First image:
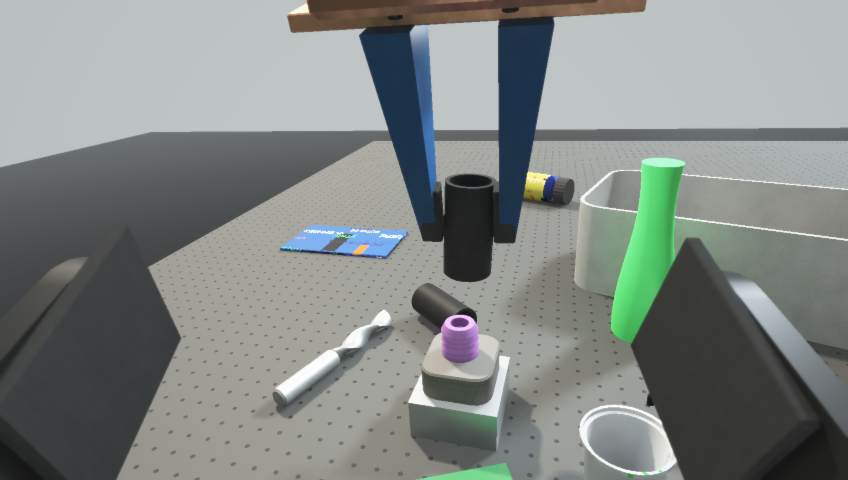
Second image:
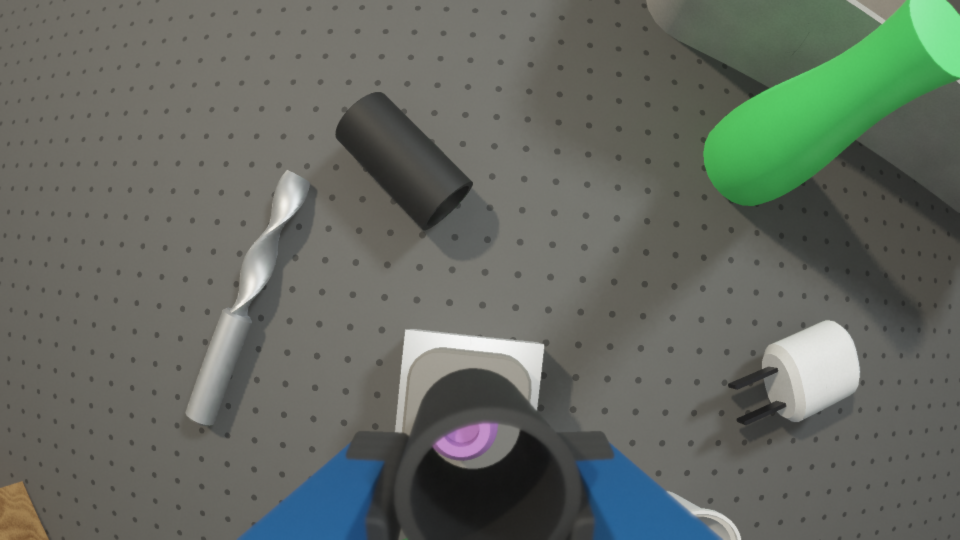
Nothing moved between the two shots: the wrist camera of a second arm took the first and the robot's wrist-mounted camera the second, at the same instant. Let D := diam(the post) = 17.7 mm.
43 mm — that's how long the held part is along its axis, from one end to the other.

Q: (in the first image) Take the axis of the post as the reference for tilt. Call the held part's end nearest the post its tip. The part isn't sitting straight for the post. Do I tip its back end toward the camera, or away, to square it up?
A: Away
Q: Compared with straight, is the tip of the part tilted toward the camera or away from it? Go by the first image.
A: The tip is tilted 2° away from the camera.
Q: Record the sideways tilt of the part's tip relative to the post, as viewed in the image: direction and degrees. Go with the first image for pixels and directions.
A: Left, 3°
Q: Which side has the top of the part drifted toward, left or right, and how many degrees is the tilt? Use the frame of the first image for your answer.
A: Right, 3°
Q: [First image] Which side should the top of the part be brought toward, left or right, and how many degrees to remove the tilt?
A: Left, 3°
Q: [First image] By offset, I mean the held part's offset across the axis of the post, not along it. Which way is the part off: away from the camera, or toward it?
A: away
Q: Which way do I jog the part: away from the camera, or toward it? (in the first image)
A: toward
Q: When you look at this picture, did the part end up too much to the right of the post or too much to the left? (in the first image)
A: right
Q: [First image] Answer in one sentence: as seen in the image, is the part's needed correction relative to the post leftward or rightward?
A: Its needed correction is leftward.
